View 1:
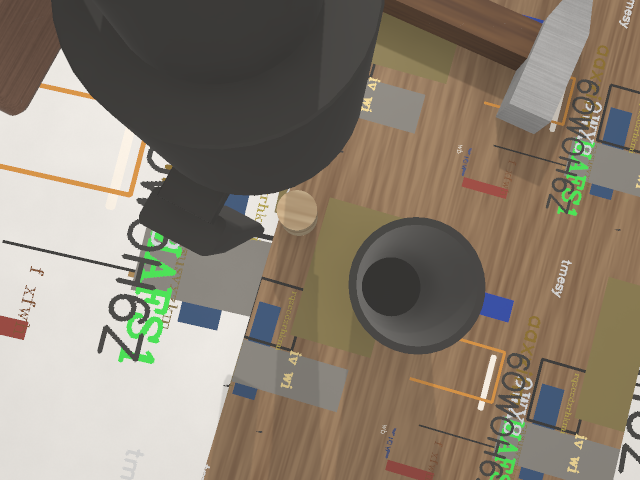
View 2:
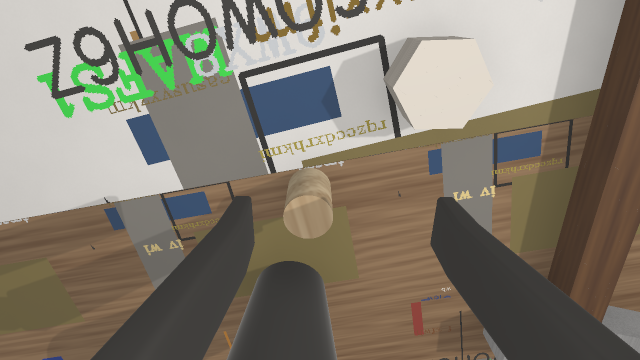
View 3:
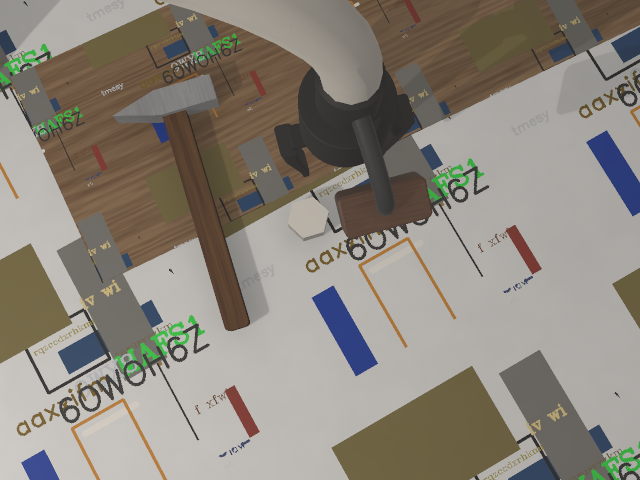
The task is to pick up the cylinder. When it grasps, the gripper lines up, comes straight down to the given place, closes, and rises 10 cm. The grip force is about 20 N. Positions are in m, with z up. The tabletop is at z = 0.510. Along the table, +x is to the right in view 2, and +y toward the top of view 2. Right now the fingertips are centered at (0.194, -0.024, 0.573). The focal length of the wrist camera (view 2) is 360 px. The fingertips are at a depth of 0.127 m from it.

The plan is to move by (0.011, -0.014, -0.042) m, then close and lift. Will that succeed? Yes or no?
No

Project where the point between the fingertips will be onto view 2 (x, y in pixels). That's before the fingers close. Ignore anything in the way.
(359, 200)

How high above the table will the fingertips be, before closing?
0.021 m
